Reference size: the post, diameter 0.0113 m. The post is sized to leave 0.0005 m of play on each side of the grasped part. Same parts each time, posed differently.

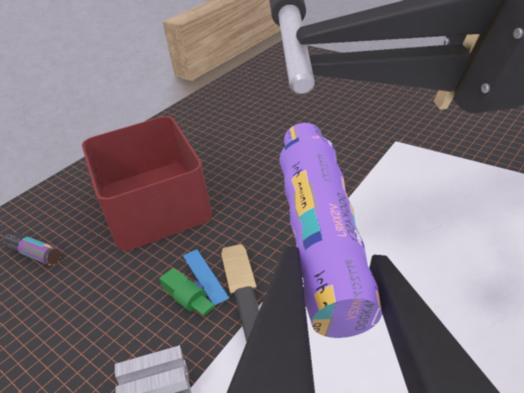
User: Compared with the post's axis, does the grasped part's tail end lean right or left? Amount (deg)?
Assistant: 3° right
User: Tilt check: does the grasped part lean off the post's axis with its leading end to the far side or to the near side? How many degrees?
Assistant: 7° to the far side
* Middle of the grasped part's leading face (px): (302, 138)
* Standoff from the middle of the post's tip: 30 mm

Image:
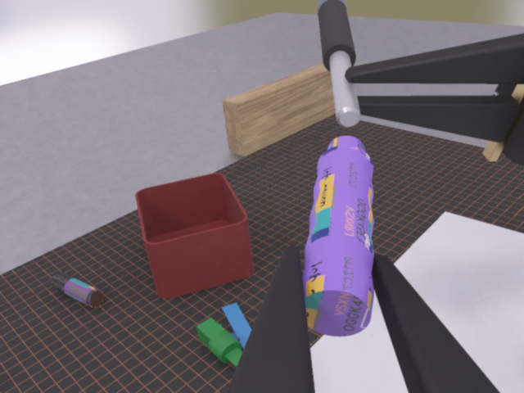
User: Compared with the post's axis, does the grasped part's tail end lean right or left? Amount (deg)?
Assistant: 6° left
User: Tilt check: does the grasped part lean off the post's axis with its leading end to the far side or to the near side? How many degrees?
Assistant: 5° to the far side
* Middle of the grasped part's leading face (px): (346, 151)
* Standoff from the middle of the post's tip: 27 mm

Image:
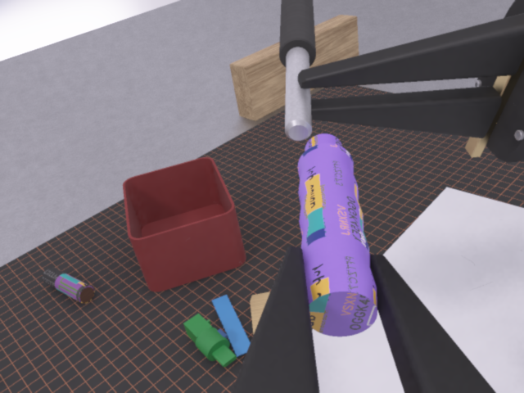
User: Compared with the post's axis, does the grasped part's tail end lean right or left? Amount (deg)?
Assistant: 1° right
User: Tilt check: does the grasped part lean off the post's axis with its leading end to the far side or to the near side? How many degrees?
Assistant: 8° to the far side
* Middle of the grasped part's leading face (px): (323, 149)
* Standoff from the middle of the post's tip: 1 mm

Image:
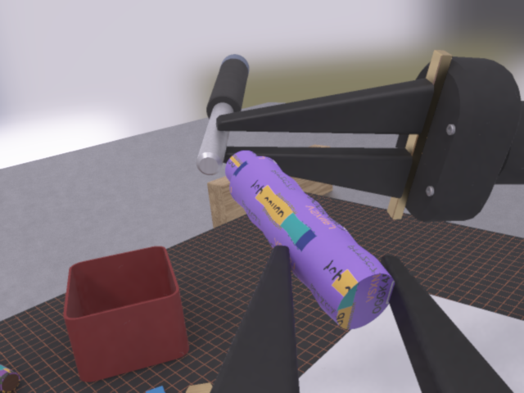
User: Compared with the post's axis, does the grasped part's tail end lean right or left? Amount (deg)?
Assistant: 28° right
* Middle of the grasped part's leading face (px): (242, 167)
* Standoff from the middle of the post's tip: 4 mm

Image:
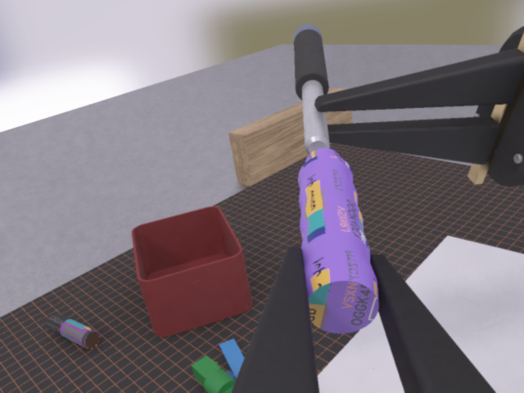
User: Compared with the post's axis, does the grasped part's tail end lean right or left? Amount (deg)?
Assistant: 1° right
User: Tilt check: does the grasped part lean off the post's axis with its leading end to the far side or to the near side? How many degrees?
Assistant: 7° to the far side
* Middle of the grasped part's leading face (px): (323, 164)
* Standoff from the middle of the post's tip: 13 mm

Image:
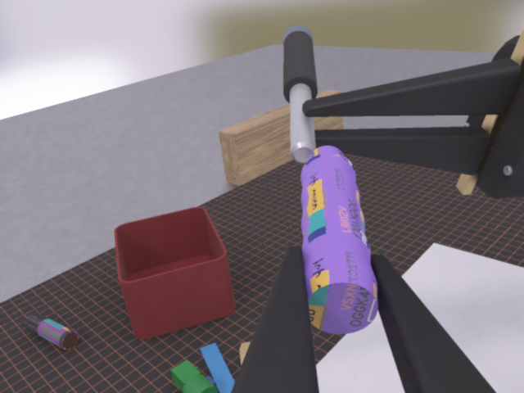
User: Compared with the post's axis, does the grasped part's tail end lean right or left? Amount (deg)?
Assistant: 1° left
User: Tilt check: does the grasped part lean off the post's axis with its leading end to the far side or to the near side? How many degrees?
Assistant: 6° to the far side
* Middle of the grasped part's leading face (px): (326, 161)
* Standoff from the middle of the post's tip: 4 mm

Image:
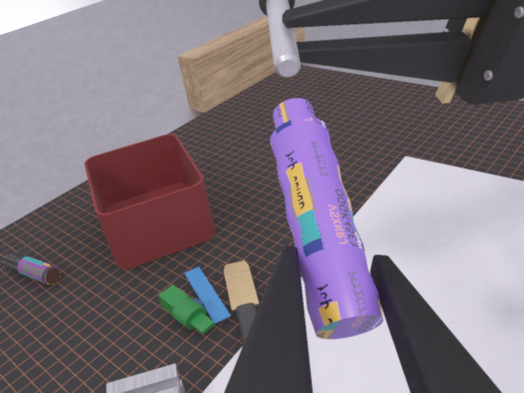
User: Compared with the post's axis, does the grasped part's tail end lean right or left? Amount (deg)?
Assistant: 4° right
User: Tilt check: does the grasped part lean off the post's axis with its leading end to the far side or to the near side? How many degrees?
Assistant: 11° to the near side
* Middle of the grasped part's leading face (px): (292, 112)
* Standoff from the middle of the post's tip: 26 mm

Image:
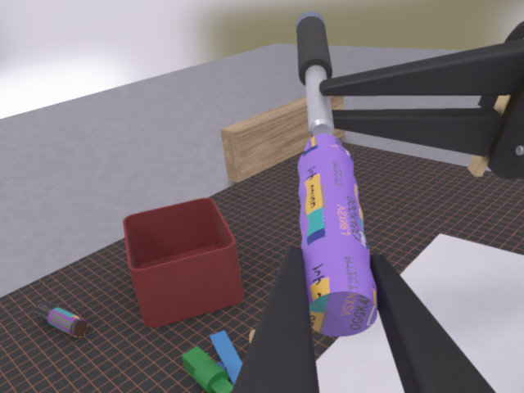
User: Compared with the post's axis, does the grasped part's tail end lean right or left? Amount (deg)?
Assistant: 0°
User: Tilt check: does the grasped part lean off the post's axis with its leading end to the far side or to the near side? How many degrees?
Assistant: 0°
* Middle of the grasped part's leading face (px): (323, 149)
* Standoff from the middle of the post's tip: 14 mm
